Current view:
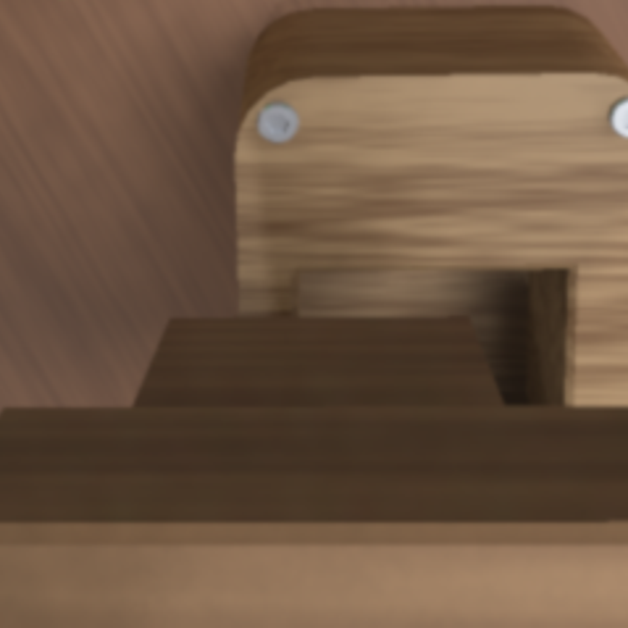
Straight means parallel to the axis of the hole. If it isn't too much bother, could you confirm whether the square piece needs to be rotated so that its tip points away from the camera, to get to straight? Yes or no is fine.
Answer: No
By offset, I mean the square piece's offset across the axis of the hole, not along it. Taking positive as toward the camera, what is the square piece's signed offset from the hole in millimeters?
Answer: +6.9 mm
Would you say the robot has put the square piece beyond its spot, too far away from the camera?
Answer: No
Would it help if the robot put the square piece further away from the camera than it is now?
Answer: Yes
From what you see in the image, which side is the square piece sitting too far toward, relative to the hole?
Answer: The left
